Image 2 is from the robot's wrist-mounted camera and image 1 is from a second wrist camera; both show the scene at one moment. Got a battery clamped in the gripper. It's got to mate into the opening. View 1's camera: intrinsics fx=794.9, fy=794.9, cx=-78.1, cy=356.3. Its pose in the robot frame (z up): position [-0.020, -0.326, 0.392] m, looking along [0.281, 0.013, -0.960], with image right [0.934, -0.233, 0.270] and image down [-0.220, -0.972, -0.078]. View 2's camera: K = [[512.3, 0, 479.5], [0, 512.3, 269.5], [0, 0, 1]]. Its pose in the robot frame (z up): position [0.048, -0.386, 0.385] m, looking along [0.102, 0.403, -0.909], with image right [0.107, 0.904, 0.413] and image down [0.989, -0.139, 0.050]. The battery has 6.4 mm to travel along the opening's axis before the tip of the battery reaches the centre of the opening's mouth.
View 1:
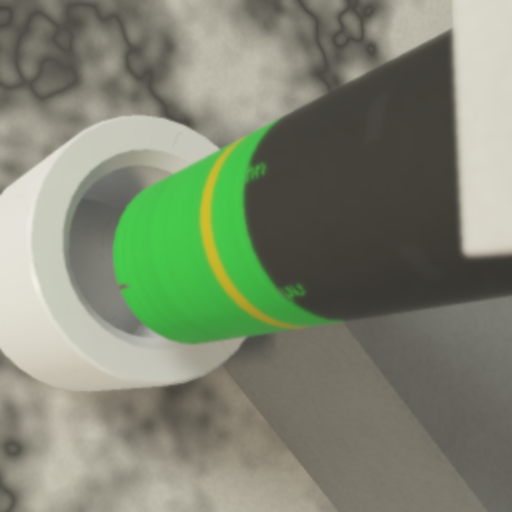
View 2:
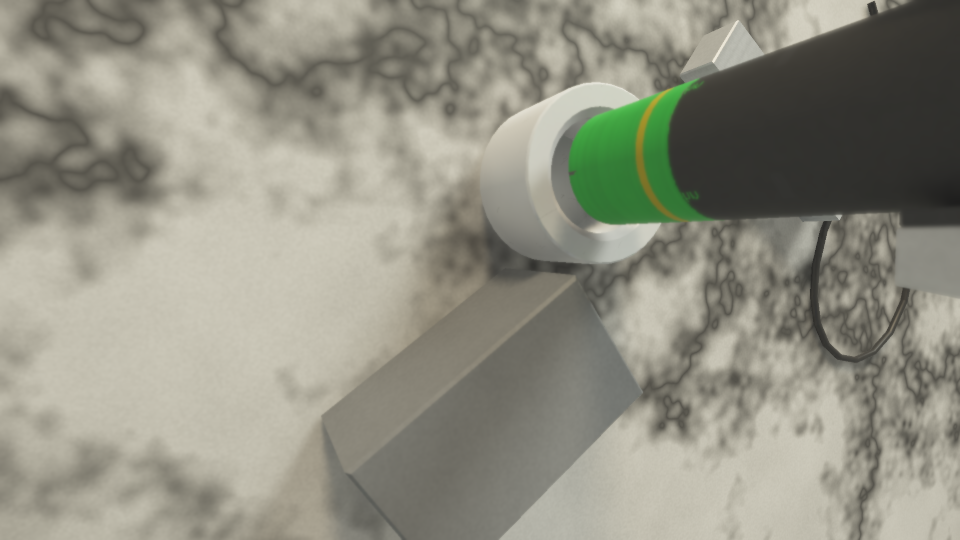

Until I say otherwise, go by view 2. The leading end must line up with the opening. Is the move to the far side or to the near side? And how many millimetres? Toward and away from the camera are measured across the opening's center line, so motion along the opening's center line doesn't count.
Far side, 2.9 mm
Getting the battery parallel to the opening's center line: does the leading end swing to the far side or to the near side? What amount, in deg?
0°
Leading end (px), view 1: (186,261)
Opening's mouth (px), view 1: (155,248)
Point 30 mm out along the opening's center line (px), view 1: (326,183)
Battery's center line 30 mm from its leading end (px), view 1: (386,195)
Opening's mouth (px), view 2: (605,174)
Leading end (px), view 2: (613,169)
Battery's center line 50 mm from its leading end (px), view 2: (939,105)
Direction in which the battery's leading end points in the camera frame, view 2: [-0.41, -0.05, 0.91]
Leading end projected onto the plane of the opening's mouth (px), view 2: (592,173)
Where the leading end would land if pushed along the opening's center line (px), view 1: (158,270)
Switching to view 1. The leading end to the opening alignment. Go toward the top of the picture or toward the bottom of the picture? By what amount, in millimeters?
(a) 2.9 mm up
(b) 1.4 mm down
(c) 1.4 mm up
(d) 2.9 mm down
a
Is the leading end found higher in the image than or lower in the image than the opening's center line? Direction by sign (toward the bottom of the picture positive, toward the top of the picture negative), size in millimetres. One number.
2.9
